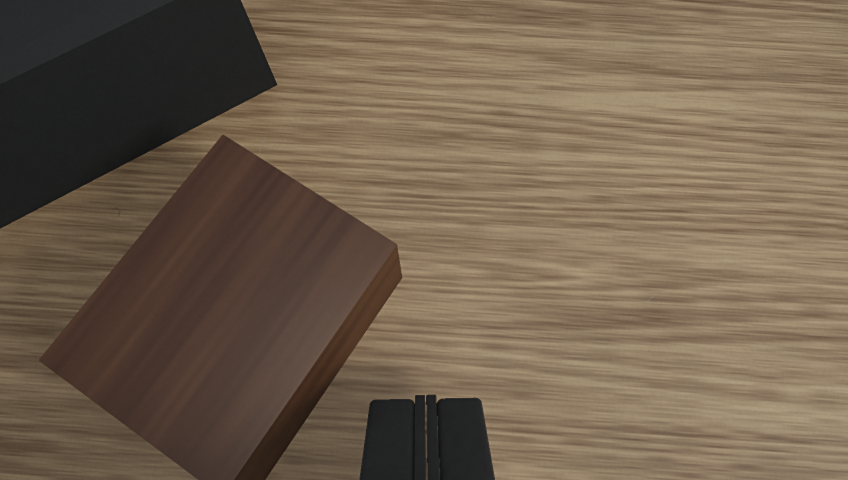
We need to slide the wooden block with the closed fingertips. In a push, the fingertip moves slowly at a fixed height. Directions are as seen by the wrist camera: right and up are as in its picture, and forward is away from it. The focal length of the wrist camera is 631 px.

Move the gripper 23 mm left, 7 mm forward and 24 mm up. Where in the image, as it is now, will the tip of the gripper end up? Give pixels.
(326, 324)

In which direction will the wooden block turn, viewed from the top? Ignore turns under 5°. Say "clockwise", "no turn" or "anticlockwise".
anticlockwise
